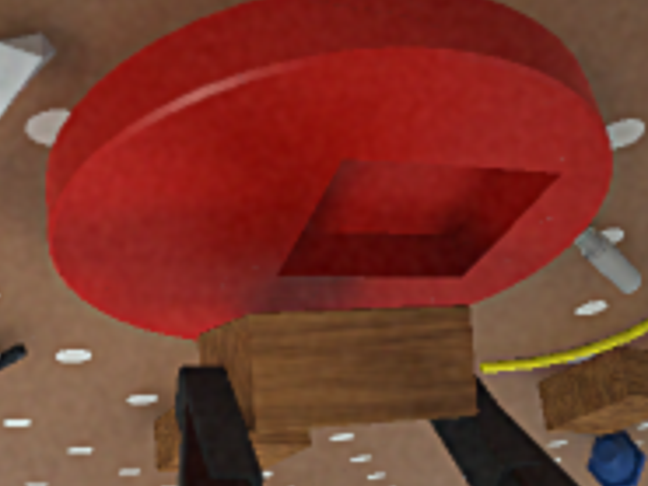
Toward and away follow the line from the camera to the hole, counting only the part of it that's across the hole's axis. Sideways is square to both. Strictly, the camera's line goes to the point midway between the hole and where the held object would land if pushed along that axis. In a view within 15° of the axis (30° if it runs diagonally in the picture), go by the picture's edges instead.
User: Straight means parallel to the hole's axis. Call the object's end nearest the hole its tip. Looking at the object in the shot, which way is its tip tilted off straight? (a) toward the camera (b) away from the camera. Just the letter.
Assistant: a
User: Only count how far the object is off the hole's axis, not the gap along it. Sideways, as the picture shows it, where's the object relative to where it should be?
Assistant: Too far left
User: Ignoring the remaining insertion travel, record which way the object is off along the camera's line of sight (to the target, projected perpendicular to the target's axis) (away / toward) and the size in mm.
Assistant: Away, 4.6 mm
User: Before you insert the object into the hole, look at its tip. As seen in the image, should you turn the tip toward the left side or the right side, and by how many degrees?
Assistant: The left side, 6 degrees
